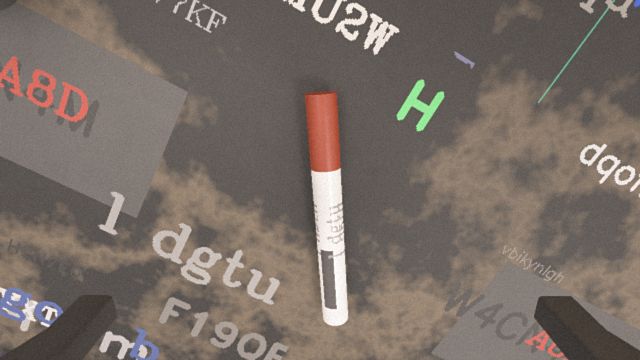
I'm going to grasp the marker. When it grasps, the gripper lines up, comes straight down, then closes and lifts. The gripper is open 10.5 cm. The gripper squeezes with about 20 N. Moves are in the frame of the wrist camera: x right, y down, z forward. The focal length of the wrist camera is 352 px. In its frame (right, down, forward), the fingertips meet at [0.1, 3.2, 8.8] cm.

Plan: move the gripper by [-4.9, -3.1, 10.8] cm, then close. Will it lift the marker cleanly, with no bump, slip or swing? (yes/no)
no
